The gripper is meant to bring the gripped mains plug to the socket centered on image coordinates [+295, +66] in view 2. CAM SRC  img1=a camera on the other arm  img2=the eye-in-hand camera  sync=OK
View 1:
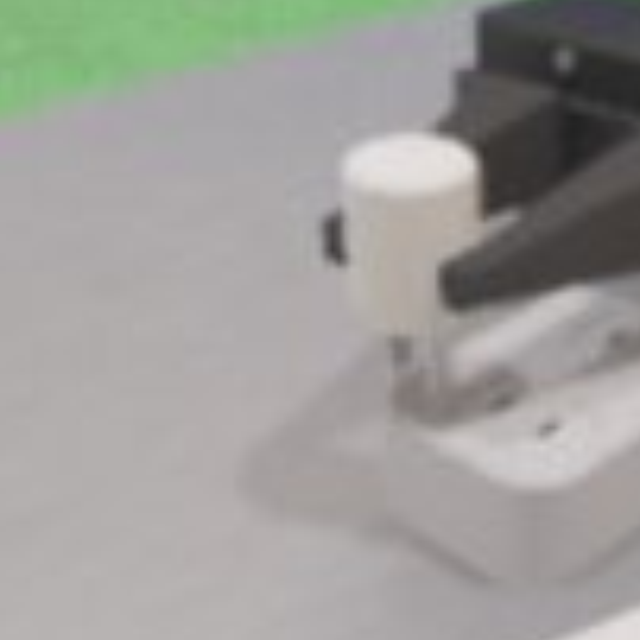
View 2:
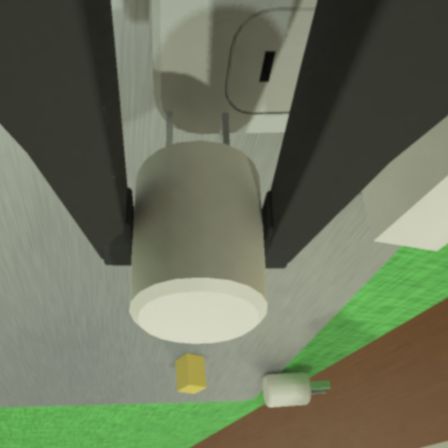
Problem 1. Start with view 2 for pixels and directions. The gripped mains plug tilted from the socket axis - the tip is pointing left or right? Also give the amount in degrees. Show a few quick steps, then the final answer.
Tip at [196, 122]
50 mm back along its center line: [198, 313]
If it were straight, that would be at [216, 312]
The difference has a component of 18.1 px left
At about 4.98 px/mm, that's 18.1 / 4.98 = 3.6 mm
Its tail end leans asin(3.6 / 50) = 4° that way, so its tip points right
=> Right, 4°
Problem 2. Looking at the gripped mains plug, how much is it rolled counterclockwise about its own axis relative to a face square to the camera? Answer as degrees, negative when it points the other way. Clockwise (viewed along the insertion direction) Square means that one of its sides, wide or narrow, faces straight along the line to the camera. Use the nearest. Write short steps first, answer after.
Across its tip, its midline runs from [166, 121] to [226, 123]
Square to the camera, that would run from [166, 123] to [227, 121]
So it's rolled about 4° clockwise
=> -4
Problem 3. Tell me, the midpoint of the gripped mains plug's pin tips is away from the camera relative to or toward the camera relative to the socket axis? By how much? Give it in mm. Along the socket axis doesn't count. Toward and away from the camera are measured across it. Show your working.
View 2: tip at [196, 122], socket at [295, 66]
View 1: tip at [420, 379], socket at [526, 417]
Let g be the gap along the axis, d the offset away from view 2's camera, and s the offset to the right in view 2
s ≈ -23.5 mm
In view 2 it looks 2.7 mm out along the axis: 0.64 g + 0.76 d + 0.11 s = 2.7
In view 1 it looks 6.9 mm out along the axis: 0.82 g - 0.53 d - 0.22 s = 6.9
Solving: g = 4.3 mm, d = 3.4 mm
=> Away, 3.4 mm
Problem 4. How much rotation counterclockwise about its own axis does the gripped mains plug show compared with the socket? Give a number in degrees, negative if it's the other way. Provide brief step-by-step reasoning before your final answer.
Across its tip, its midline runs from [166, 121] to [226, 123]
Matched to the socket, that would run from [166, 121] to [226, 123]
So it's rolled about 0°
=> 0
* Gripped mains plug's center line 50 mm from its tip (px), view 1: [408, 164]
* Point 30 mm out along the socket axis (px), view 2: [318, 174]
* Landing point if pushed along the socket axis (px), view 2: [195, 108]
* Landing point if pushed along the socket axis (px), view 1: [420, 396]
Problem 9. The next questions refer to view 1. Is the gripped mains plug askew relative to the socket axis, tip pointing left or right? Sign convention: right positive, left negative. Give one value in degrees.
3
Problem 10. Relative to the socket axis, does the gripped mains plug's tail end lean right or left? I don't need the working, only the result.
Left
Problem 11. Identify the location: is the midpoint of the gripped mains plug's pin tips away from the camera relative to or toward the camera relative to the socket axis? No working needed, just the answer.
Away
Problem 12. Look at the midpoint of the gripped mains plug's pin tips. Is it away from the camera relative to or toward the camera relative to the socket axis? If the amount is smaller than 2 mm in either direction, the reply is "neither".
Away
